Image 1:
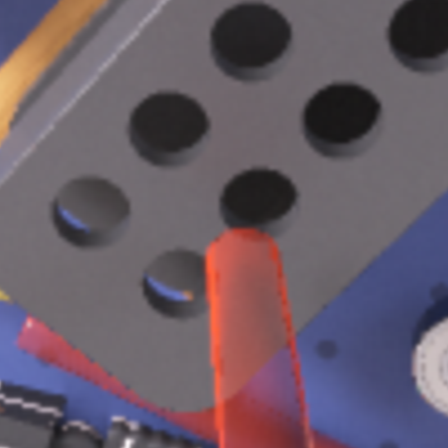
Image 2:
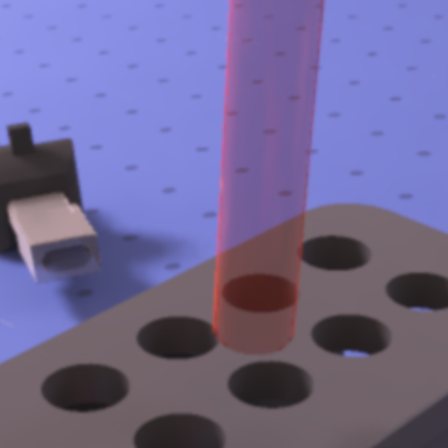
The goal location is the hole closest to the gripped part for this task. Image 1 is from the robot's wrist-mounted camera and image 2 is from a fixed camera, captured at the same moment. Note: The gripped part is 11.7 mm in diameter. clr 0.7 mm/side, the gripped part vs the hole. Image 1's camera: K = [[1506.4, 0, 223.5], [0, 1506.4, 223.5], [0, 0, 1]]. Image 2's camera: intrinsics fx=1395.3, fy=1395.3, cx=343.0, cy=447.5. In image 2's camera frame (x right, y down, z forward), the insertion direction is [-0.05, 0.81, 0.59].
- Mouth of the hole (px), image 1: (260, 205)
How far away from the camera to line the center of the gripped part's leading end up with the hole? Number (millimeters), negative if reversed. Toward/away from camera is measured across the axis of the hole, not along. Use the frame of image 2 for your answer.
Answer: 4.3
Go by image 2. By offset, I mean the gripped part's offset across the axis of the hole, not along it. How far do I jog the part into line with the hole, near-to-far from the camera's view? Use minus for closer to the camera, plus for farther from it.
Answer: +4.3 mm
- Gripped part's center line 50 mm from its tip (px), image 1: (264, 430)
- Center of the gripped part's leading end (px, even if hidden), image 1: (243, 258)
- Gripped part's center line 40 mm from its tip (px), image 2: (272, 68)
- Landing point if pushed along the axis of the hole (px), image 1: (242, 229)
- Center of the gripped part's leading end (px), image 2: (253, 335)
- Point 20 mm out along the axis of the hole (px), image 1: (261, 258)
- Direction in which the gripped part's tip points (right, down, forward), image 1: [-0.04, -0.42, 0.91]
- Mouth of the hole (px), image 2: (271, 384)
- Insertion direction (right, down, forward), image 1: [0.01, -0.42, 0.91]
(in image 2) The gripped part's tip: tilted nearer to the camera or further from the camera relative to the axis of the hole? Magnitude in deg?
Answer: 0°
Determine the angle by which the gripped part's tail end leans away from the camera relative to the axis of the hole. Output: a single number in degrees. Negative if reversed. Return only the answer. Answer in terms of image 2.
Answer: 0
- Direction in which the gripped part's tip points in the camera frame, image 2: [-0.10, 0.80, 0.59]
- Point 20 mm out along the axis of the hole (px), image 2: (273, 267)
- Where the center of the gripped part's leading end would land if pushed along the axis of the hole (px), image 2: (252, 399)
